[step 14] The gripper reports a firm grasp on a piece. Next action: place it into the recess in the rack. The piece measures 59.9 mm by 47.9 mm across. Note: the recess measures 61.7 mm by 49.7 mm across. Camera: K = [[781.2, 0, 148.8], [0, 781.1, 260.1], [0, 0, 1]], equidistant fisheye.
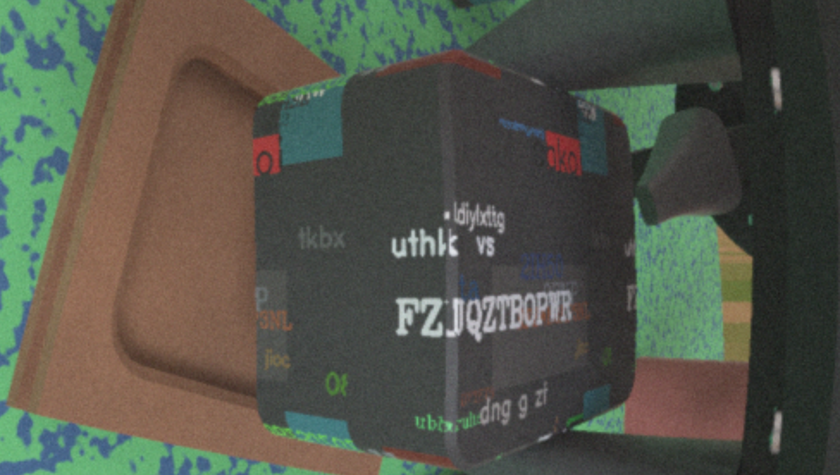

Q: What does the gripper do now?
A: Tilt the piece's rear end 6 deg to the far side, pivoting on its leading end. Twist it 18 deg clockwise, as seen from its rear end. Shift the piece 1.6 mm toward the top of the picture and 4.3 mm to the near side. Then push it straight in.

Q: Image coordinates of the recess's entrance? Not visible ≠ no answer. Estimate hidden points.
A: [283, 254]

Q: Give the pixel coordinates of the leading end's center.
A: [387, 263]

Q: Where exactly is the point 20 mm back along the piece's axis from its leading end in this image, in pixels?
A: [494, 261]

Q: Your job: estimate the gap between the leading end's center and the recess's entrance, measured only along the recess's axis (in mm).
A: 18.3

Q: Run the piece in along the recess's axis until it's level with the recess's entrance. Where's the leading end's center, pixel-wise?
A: [299, 263]

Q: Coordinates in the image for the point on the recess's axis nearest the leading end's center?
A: [372, 253]
